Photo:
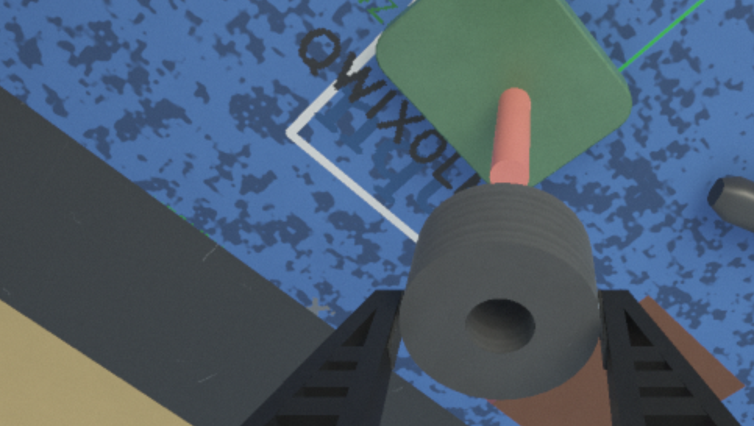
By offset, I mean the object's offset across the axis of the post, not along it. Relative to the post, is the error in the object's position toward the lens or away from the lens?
Away from the lens
